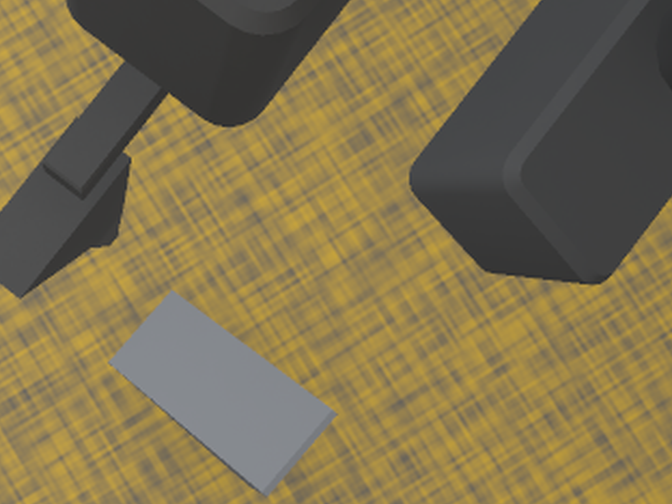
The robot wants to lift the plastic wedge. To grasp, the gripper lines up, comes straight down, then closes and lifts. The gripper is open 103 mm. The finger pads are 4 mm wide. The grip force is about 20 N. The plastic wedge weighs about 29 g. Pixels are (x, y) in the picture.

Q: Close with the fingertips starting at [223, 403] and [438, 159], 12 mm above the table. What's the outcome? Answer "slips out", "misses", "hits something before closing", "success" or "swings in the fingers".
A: hits something before closing
